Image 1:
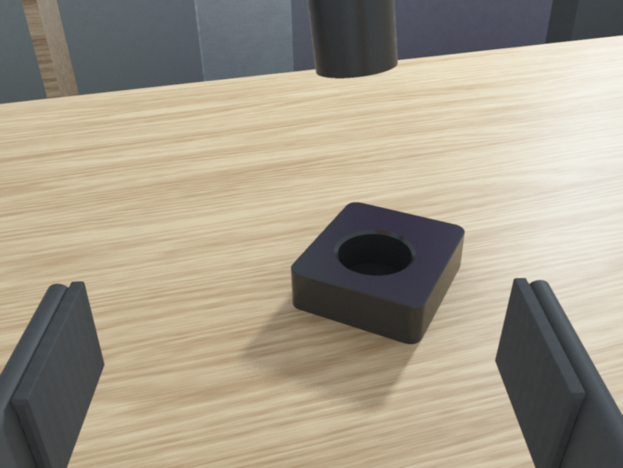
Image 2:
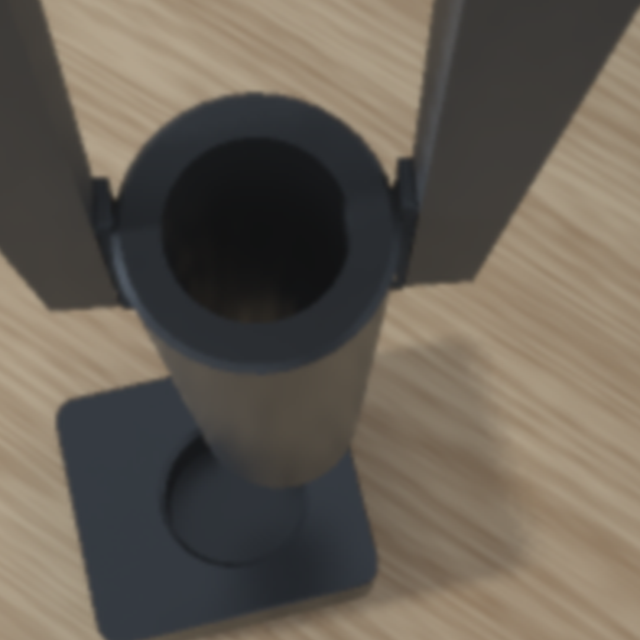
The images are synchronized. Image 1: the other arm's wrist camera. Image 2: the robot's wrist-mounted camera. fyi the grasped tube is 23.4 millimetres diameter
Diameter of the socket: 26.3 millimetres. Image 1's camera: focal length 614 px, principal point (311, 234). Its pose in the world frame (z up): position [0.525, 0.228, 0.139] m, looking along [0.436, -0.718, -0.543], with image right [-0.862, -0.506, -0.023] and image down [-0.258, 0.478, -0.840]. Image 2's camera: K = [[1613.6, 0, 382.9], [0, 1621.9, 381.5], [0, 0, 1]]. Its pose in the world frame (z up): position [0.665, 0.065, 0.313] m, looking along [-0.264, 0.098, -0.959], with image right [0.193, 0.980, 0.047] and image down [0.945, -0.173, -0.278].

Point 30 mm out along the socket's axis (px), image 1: (377, 175)
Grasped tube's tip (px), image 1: (356, 67)

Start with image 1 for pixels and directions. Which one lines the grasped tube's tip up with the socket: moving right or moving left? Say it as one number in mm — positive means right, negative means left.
7
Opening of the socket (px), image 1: (374, 251)
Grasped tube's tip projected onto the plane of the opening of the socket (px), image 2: (285, 503)
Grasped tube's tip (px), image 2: (279, 407)

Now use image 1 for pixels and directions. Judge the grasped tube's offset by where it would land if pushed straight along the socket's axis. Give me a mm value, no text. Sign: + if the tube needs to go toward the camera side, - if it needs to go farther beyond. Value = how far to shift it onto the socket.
-6

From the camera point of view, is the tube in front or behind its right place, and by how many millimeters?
In front, 6 mm
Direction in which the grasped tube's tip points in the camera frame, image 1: [0.12, 0.88, 0.46]
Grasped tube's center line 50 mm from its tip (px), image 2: (272, 351)
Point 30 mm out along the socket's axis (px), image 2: (226, 454)
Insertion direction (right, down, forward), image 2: [-0.05, 0.28, 0.96]
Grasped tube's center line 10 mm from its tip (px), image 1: (353, 31)
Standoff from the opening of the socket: 68 mm

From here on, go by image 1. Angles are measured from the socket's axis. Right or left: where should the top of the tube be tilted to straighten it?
right

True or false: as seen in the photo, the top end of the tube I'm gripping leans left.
True
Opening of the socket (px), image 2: (234, 491)

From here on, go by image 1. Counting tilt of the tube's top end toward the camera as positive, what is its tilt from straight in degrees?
-5°
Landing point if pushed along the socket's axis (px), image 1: (353, 261)

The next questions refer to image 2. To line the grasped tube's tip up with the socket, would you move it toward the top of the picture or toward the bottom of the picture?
Up

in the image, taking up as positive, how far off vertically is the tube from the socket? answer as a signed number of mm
-2 mm
